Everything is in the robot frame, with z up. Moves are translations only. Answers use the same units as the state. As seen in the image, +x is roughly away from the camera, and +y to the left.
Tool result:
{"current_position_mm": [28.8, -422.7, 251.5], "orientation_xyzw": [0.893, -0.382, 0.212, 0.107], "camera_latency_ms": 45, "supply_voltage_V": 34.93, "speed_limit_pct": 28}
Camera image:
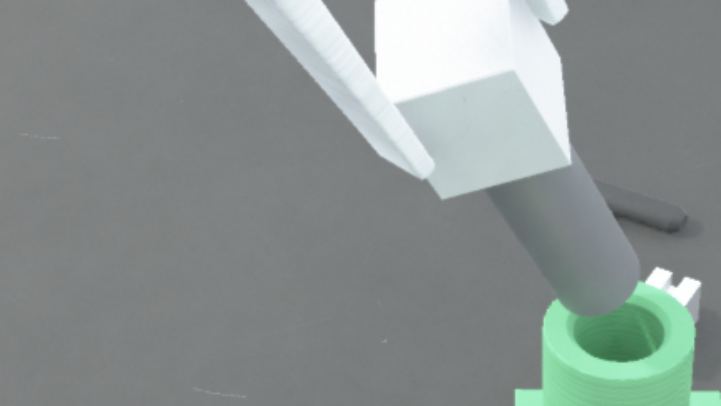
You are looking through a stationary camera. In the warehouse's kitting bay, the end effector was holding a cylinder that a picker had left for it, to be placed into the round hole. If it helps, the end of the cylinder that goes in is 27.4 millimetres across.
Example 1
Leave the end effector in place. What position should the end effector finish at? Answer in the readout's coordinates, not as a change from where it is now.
[28.8, -422.7, 251.5]
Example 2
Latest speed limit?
28%
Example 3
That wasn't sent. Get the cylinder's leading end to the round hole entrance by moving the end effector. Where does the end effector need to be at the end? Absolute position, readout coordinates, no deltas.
[21.2, -429.2, 238.3]
